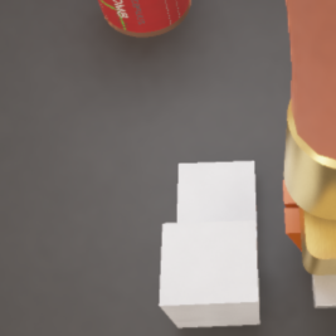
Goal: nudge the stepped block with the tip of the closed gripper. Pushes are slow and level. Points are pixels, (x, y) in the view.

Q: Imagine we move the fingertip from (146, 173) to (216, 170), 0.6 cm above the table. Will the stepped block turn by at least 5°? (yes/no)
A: yes
